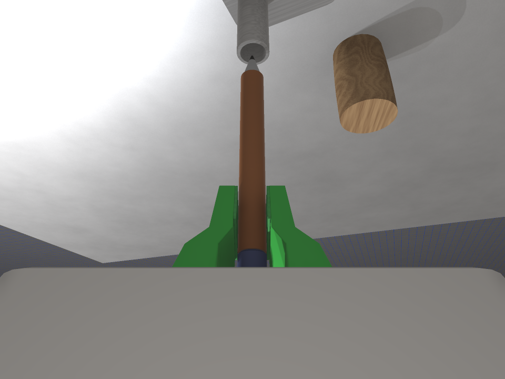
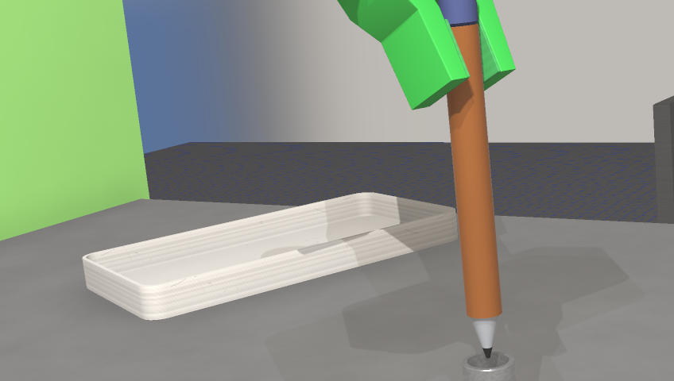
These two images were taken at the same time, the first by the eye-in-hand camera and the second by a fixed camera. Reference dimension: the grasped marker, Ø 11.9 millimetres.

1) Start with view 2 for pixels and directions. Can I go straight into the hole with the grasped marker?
Not yet. Shift the grasped marker 1.0 mm away from the camera. Then push it straight in.
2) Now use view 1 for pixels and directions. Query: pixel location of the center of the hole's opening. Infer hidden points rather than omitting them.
(253, 53)
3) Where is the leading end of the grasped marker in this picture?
(252, 56)
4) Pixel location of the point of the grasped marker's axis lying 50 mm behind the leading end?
(252, 131)
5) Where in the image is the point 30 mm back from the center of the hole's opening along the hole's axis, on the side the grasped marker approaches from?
(253, 96)
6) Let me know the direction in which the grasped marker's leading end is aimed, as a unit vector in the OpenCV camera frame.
[0.00, -0.89, 0.45]
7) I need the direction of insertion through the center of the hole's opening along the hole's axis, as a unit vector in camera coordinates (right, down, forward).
[0.00, -0.90, 0.44]
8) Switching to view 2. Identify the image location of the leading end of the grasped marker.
(488, 357)
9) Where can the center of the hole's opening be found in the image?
(487, 360)
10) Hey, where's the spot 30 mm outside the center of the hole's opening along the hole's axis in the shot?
(481, 274)
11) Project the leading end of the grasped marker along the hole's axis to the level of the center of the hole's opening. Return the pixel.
(488, 361)
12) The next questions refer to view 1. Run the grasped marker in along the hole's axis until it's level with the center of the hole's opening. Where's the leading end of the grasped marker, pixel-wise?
(252, 54)
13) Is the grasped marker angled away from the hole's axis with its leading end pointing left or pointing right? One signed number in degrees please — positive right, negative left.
0
